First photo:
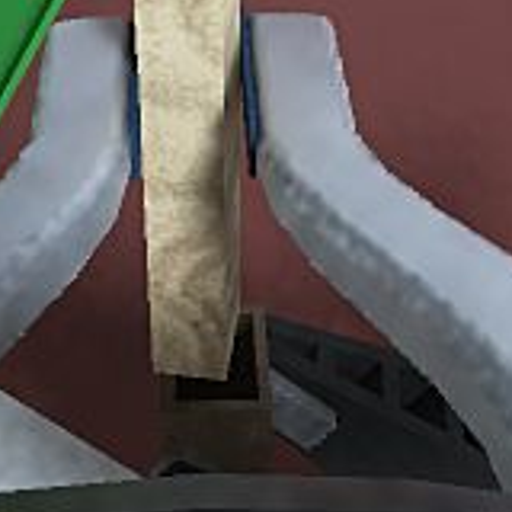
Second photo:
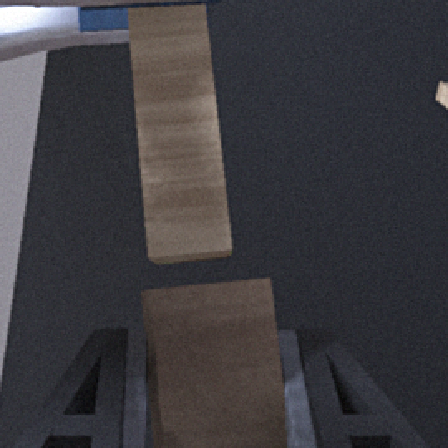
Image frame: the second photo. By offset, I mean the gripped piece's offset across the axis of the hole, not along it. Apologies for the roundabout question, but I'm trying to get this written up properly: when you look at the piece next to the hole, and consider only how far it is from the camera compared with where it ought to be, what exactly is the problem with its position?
It's too far from the camera
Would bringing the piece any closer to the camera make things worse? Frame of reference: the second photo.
No
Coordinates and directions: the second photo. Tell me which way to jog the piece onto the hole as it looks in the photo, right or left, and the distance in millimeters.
Right, 1.0 millimeters
